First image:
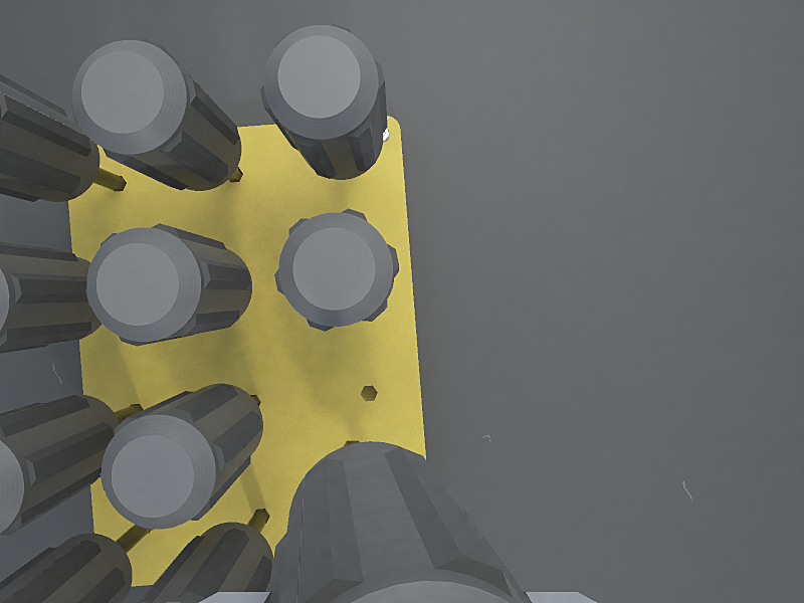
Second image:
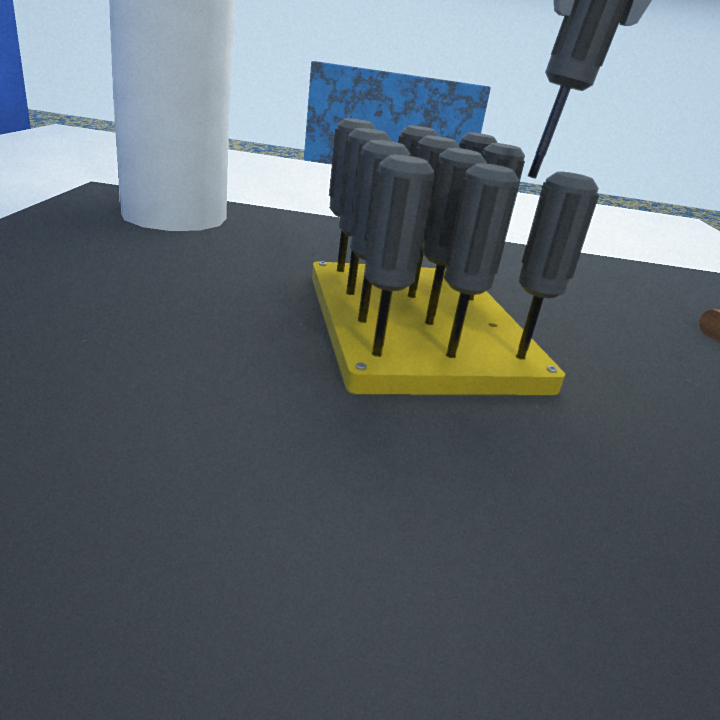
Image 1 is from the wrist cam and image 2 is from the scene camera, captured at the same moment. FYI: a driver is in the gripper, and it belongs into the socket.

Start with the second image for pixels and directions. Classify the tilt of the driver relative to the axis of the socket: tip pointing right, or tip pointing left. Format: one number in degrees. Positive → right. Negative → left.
-6.1
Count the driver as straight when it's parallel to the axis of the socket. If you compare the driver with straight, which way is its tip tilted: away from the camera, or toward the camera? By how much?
Toward the camera, 3.1 degrees
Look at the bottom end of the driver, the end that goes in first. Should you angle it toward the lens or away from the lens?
away
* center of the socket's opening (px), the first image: [369, 393]
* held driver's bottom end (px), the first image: [352, 450]
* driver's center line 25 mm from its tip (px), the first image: [361, 487]
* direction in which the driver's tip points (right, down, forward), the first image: [-0.12, 0.01, 0.99]
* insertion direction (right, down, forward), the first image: [0.00, 0.00, 1.00]
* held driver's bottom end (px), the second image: [531, 177]
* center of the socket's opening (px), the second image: [492, 325]
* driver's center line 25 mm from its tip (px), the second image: [553, 119]
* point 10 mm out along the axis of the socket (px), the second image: [497, 307]
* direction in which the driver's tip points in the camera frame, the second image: [-0.24, 0.86, 0.45]
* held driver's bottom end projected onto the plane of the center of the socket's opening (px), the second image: [492, 325]
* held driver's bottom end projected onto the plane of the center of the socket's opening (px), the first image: [369, 393]
